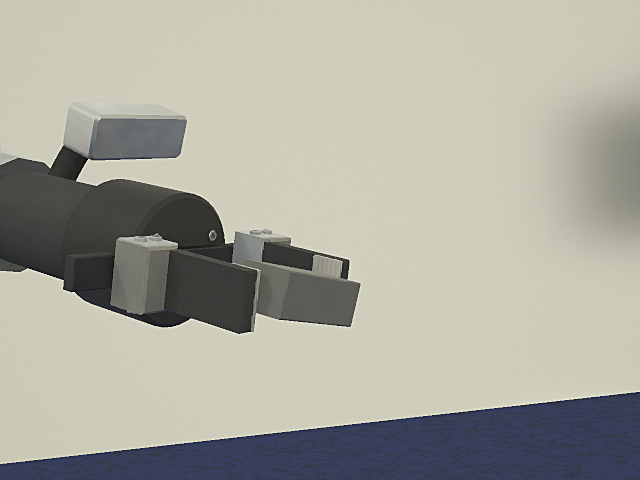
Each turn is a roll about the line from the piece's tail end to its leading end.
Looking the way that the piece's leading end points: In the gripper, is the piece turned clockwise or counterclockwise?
Counterclockwise
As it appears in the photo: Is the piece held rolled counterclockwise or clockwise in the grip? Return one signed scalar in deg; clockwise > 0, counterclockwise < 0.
10
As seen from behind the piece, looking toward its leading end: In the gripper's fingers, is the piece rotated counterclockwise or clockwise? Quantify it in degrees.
10 degrees counterclockwise
